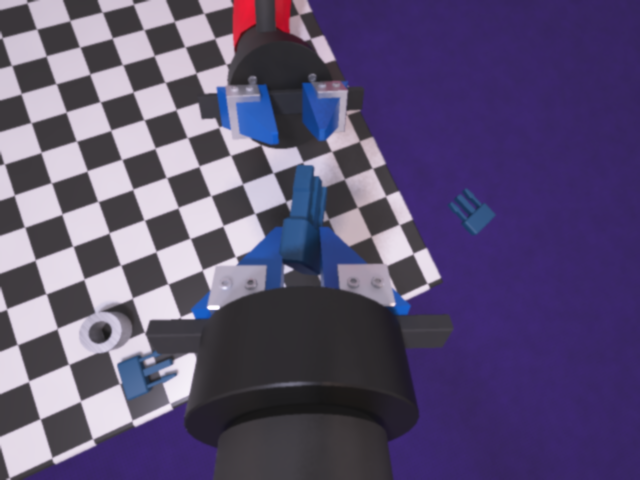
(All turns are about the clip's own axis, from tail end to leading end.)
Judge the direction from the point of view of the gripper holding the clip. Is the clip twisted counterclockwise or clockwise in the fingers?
Counterclockwise
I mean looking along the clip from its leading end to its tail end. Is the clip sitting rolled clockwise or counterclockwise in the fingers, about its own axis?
Clockwise
